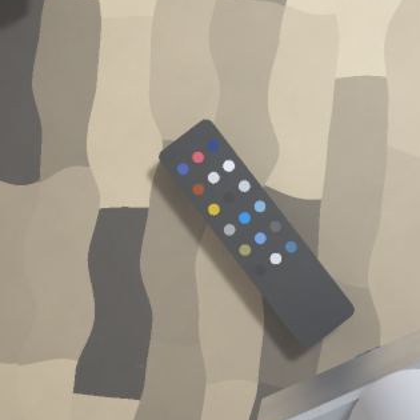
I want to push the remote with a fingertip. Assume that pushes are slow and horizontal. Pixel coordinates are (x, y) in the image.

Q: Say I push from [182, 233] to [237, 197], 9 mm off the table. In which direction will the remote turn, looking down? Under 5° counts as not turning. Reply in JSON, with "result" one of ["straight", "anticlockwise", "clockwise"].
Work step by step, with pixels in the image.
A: In the image, it goes mostly right.
The center of mass is at [257, 233].
The push's line passes above the center of mass.
Pushing right, above the center of mass, turns it clockwise.
Answer: {"result": "clockwise"}
